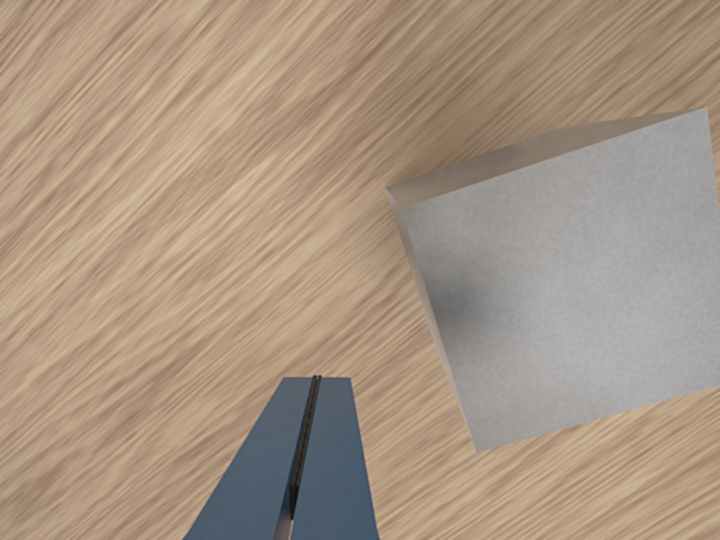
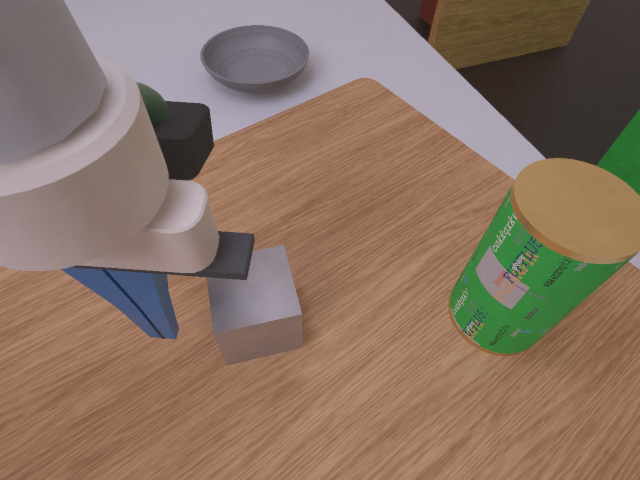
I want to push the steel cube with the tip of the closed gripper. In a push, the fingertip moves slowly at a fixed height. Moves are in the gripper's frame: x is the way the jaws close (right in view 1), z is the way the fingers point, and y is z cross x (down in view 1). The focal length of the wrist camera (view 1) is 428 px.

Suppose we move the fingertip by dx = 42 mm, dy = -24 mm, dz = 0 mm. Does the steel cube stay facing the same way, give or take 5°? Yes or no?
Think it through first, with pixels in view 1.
The push goes from [317, 387] to [506, 291].
In view 1, it goes mostly right.
The center of mass is at [526, 263]. Projected to the push's height, it's at [541, 274].
The push's line passes through the center of mass.
Pushing right, through the center of mass, slides it with almost no turn.
Answer: Yes

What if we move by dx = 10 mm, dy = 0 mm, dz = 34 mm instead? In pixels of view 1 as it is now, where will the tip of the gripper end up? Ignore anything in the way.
[359, 330]
